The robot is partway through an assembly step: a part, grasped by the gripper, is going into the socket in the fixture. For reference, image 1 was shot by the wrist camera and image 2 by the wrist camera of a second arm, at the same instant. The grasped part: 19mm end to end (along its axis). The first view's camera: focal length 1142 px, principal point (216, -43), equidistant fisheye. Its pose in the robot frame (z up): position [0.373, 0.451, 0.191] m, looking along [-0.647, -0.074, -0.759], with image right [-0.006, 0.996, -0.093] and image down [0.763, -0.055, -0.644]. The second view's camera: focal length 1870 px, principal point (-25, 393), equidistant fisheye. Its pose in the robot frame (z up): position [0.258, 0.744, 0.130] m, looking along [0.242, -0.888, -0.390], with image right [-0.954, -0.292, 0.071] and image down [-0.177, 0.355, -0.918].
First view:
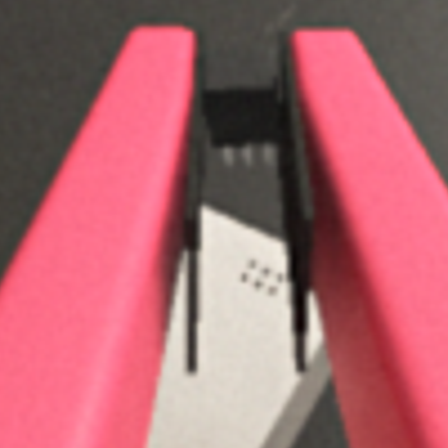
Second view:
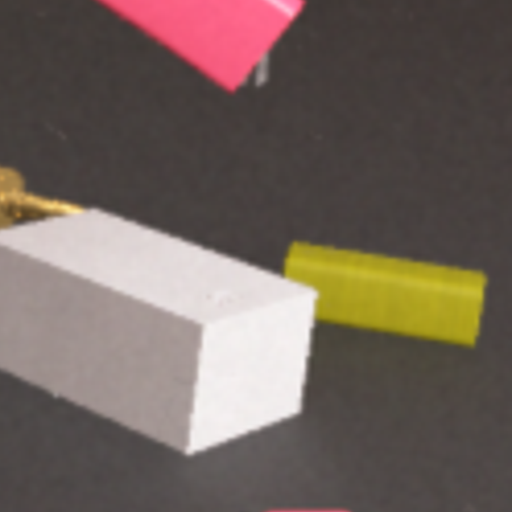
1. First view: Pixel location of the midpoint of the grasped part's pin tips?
(249, 152)
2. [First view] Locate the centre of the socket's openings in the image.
(261, 278)
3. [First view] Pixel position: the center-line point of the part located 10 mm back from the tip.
(243, 111)
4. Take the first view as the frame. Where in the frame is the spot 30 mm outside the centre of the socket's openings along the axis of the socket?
(248, 188)
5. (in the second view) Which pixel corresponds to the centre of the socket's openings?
(222, 297)
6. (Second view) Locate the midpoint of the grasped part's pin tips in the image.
(252, 81)
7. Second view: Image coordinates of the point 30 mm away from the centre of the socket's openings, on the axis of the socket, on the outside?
(243, 130)
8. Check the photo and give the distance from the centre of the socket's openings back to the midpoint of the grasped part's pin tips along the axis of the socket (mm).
38.7
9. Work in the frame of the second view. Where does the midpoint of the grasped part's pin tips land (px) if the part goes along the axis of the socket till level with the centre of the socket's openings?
(226, 299)
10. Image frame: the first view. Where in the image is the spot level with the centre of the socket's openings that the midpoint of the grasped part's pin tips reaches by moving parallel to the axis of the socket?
(265, 274)
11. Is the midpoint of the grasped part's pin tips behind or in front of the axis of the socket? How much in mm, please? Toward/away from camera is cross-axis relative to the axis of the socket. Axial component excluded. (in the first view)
0.6 mm behind
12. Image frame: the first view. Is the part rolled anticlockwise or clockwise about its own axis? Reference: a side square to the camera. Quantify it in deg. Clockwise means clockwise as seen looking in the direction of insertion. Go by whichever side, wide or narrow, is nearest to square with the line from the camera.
Can't tell exactly from this view: somewhere between 11 degrees clockwise and 21 degrees anticlockwise. I'd look again from closer, or from another side.
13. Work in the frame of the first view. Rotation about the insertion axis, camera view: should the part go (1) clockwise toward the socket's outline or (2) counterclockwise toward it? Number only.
1
